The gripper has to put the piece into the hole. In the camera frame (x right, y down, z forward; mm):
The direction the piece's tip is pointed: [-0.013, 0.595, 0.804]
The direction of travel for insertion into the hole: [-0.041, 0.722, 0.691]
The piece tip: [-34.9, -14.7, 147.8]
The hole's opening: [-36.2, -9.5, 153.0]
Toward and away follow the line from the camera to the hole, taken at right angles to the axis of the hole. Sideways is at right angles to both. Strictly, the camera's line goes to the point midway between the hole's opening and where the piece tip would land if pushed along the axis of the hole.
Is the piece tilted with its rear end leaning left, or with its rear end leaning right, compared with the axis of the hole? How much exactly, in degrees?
left, 4°

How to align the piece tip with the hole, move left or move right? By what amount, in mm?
left, 0.9 mm

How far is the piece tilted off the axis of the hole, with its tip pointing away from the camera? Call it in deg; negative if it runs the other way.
9
